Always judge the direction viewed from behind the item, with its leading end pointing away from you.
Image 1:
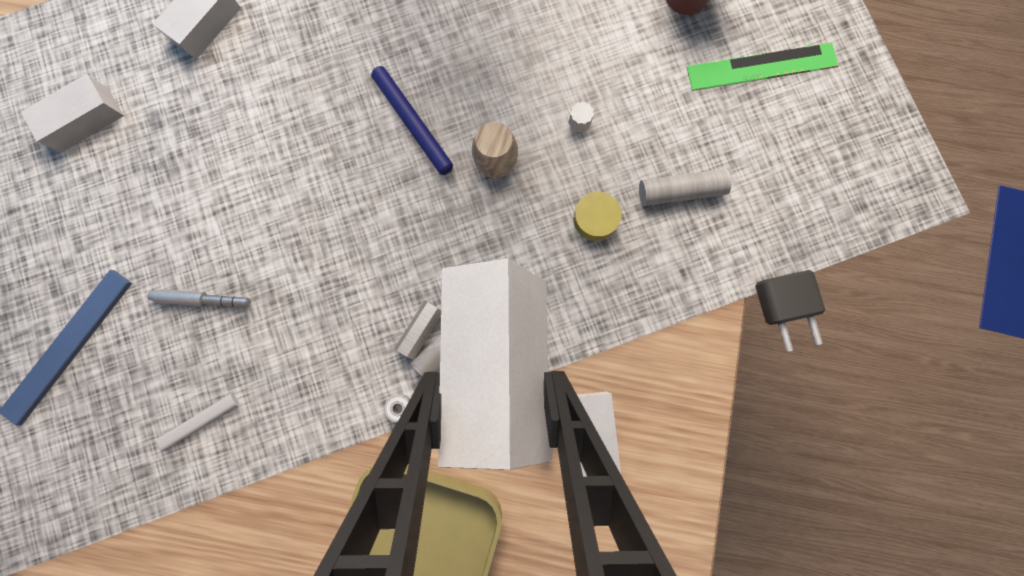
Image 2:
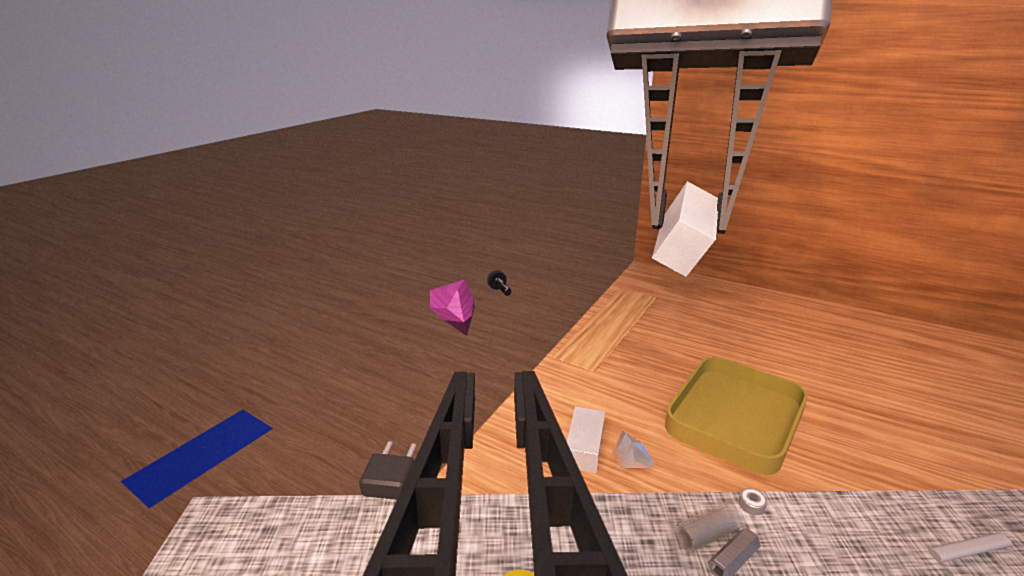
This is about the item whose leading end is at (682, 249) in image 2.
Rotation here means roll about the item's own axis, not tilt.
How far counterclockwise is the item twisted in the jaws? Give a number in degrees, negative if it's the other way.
28
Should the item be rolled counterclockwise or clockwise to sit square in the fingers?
Clockwise
